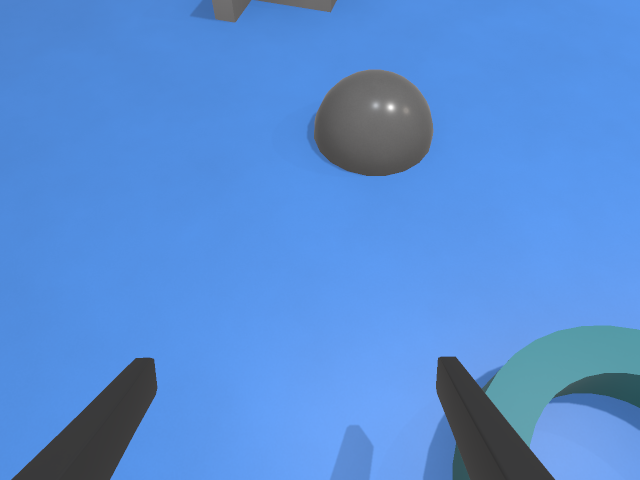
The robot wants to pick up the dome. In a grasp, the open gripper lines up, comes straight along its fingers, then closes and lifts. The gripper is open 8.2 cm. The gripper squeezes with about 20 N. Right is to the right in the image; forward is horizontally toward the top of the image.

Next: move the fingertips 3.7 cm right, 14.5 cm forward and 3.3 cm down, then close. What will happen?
It's held firmly, and lifts cleanly.

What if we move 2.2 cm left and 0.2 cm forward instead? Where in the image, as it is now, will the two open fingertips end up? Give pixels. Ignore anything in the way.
(83, 368) and (362, 367)

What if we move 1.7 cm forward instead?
(168, 319) and (430, 318)
